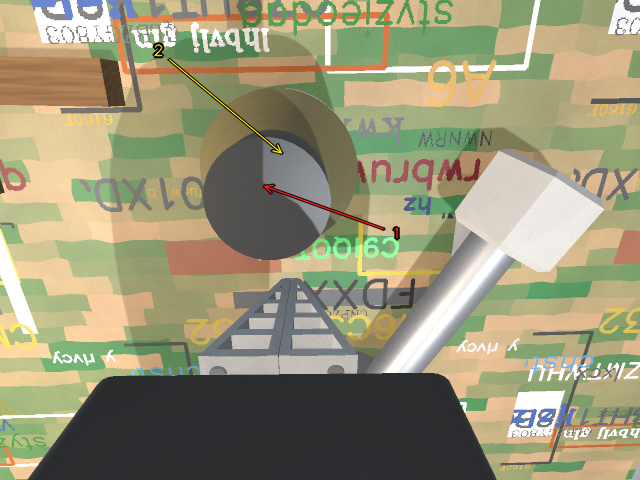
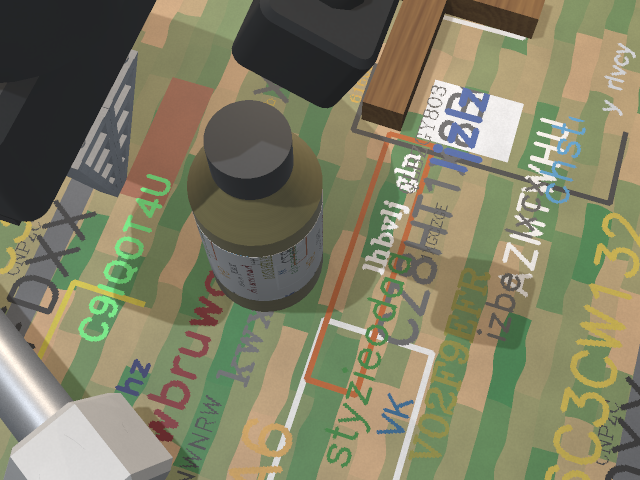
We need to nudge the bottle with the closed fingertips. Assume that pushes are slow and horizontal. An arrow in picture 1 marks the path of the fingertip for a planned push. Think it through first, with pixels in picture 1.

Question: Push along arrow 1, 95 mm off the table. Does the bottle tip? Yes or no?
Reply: Center of mass: (285, 157)
Path: (383, 228) to (264, 186)
The push is 95 mm up, and the edge of the base is 24 mm past the center of mass.
Tipping takes table friction over about 0.3, and most tables have more.
Answer: Yes
